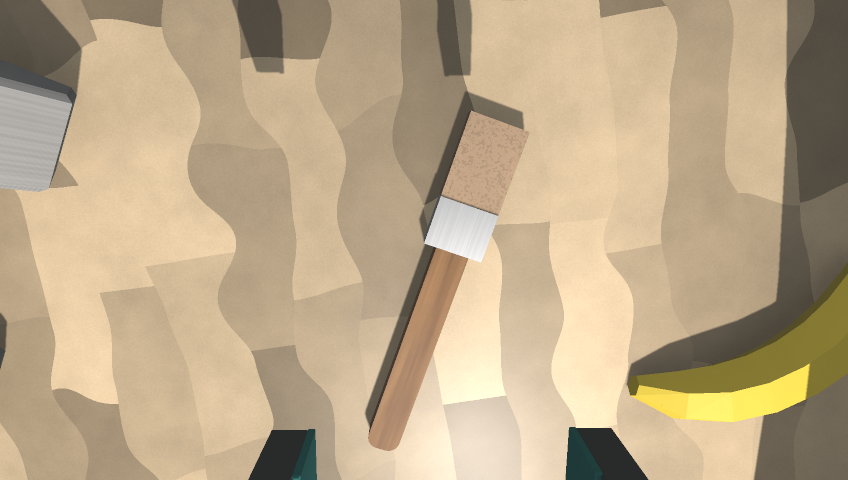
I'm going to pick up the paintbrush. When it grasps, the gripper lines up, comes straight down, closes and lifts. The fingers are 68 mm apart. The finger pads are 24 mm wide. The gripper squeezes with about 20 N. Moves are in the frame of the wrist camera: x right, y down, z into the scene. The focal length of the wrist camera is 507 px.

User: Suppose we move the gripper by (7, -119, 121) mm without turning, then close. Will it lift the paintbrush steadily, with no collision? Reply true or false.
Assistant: false

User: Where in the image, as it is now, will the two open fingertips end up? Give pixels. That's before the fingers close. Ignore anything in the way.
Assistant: (381, 128) and (514, 130)

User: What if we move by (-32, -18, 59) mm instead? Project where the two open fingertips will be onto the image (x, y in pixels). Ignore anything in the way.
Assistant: (264, 353) and (440, 353)
